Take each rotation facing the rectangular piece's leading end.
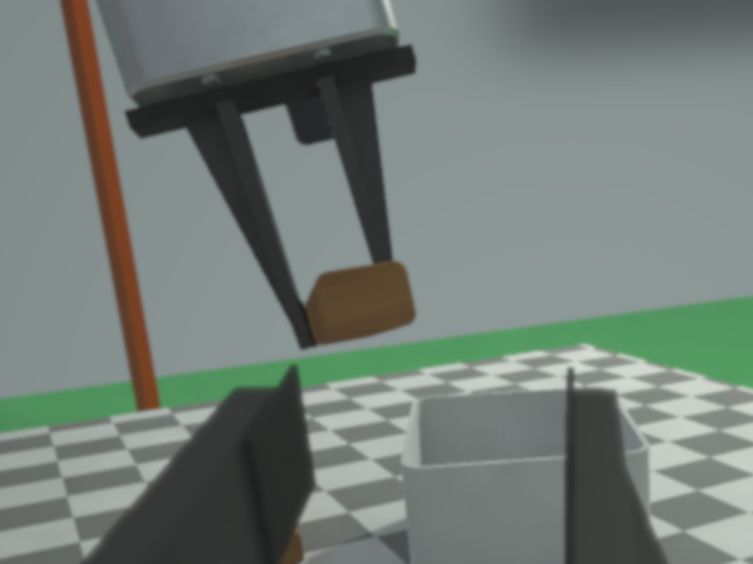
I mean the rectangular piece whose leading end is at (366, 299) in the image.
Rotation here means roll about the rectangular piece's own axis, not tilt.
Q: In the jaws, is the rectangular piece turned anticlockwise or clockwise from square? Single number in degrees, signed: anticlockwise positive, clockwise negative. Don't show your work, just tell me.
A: -5

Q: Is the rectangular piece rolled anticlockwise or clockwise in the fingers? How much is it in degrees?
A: clockwise, 5 degrees
